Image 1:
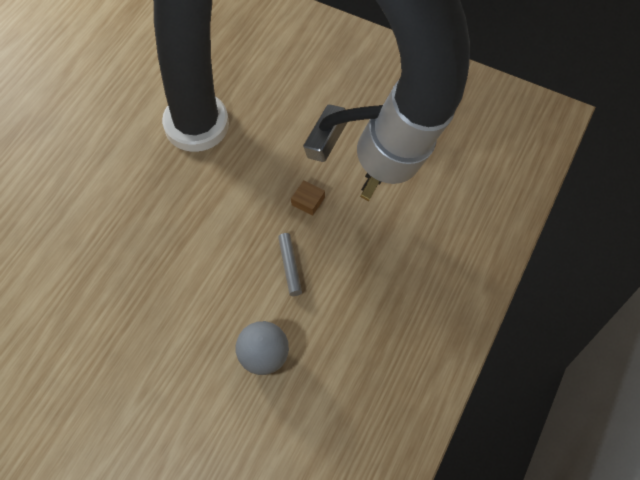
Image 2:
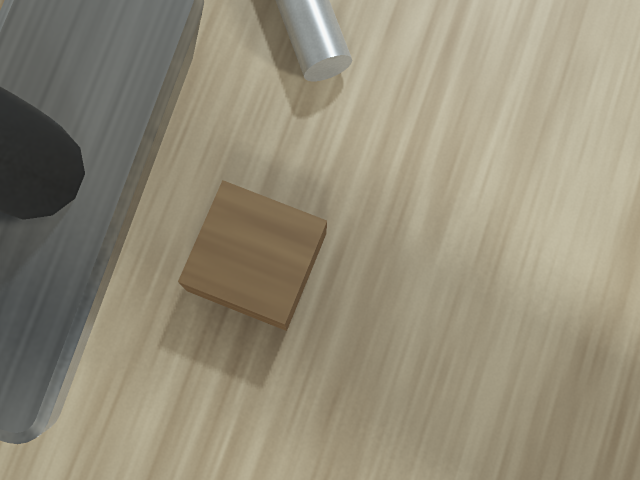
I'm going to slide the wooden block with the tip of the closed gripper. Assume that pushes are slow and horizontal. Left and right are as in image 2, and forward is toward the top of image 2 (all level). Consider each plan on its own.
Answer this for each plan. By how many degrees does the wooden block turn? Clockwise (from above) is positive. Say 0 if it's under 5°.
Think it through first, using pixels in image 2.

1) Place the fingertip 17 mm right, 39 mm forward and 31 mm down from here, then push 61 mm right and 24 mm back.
Center of mass: [255, 256]
Path: [69, 151] to [269, 229]
Looking along the push, its line passes 9 mm left of the center of mass.
Pushing on the left turns it clockwise.
Answer: 24

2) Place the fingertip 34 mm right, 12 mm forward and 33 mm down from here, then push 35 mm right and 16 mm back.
Center of mass: [255, 256]
Path: [124, 238] to [239, 290]
Looking along the push, its line passes 11 mm right of the center of mass.
Pushing on the right turns it counterclockwise.
Answer: -28

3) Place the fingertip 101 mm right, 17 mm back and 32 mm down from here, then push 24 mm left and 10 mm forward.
Center of mass: [255, 256]
Path: [348, 335] to [265, 302]
Looking along the push, its line passes 11 mm left of the center of mass.
Pushing on the left turns it clockwise.
Answer: 21

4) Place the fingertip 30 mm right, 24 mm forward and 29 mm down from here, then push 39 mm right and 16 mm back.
Center of mass: [255, 256]
Path: [110, 196] to [241, 250]
The line of the push goes through the center of mass.
That leaves almost no lever to turn it.
Answer: 0

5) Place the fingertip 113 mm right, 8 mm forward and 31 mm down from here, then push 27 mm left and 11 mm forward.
Center of mass: [255, 256]
Path: [385, 252] to [294, 216]
Looking along the push, its line passes 16 mm right of the center of mass.
Pushing on the right turns it counterclockwise.
Answer: -30
